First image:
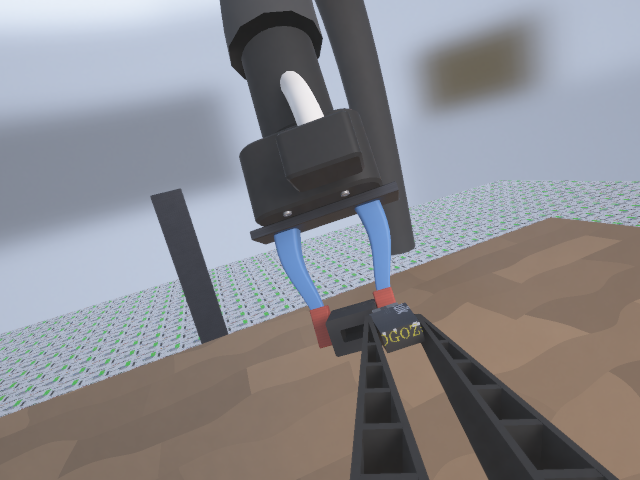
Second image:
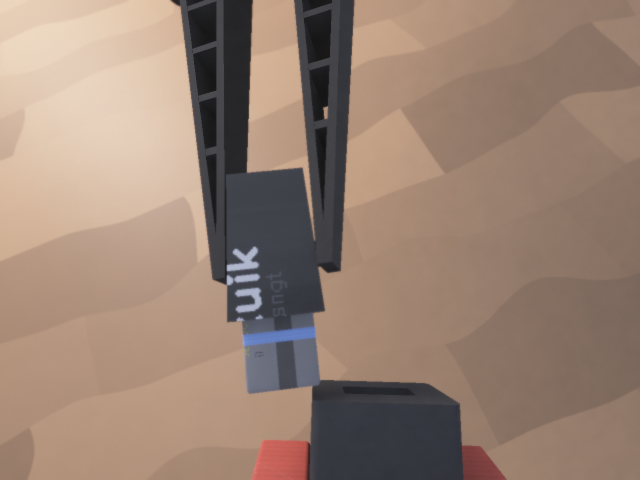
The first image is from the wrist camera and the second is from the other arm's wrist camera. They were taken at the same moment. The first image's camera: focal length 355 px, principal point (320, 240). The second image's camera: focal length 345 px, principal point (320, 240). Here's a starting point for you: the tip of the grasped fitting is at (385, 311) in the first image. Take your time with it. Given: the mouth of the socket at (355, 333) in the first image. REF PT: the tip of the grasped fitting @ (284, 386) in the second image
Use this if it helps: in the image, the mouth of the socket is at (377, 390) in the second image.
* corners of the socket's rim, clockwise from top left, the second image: (341, 386), (407, 388), (416, 395), (344, 393)

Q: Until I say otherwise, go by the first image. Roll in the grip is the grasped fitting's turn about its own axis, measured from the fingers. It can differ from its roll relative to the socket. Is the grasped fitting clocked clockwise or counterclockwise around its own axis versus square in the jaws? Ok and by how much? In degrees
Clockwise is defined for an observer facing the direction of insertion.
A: 16° counterclockwise

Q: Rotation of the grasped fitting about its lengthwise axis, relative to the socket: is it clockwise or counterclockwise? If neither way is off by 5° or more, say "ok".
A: ok
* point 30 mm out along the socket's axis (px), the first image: (350, 355)
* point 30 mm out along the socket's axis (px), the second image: (377, 250)
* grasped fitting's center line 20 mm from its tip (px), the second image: (276, 282)
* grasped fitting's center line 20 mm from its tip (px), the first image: (392, 321)

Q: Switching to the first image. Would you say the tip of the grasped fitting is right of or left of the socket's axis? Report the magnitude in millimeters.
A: 14.8 mm right

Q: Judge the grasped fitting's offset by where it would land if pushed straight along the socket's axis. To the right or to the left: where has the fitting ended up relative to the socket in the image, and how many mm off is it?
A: To the right, 14.8 mm

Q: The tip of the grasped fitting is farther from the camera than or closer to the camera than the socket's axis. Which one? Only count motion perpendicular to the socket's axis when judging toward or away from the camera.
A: closer

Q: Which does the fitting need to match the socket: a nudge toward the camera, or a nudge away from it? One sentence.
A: It needs a nudge away from the camera.

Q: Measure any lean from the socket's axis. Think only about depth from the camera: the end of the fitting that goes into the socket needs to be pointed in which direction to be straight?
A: Toward the camera
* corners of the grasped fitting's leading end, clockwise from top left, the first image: (372, 310), (396, 302), (399, 312), (375, 320)

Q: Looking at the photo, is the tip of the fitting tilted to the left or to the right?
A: To the left.

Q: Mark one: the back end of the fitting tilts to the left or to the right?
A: right
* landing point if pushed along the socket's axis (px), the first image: (385, 310)
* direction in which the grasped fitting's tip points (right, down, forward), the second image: [0.11, 0.97, -0.21]
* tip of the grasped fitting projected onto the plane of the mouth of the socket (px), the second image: (284, 395)

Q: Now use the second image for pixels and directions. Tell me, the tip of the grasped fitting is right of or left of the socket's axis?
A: left

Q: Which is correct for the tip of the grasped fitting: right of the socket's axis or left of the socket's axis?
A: left
